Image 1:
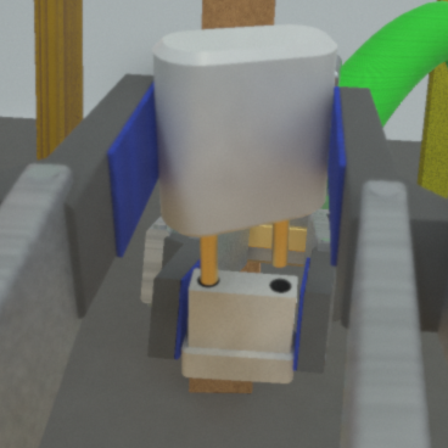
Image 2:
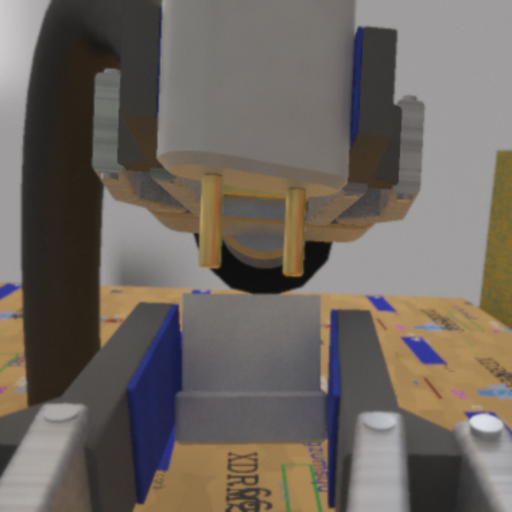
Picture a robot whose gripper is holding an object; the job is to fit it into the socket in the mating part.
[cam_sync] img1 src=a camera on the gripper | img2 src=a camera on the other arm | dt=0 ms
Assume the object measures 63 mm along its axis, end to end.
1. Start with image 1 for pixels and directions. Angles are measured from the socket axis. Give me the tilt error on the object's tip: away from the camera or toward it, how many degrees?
Toward the camera, 1.6°
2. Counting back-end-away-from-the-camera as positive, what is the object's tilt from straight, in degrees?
1.6 degrees
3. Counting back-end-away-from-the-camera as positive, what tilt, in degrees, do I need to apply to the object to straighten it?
-1.6 degrees
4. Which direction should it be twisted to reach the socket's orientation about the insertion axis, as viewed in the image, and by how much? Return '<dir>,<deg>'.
clockwise,25.4
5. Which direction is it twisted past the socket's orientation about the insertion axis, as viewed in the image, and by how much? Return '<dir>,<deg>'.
counterclockwise,25.4
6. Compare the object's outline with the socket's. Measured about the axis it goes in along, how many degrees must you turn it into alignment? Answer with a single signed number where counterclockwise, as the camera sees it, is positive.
-25.4 degrees
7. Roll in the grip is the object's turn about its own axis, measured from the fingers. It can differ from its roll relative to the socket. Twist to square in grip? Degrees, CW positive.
+25.4°
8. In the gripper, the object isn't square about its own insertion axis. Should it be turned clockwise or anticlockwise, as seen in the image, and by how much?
clockwise, 25.4°
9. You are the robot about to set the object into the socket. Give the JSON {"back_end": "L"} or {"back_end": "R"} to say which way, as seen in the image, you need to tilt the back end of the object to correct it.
{"back_end": "R"}
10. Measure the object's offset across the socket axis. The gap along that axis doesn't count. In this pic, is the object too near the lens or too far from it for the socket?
Too near
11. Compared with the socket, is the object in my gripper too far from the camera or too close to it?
It's too close to the camera.
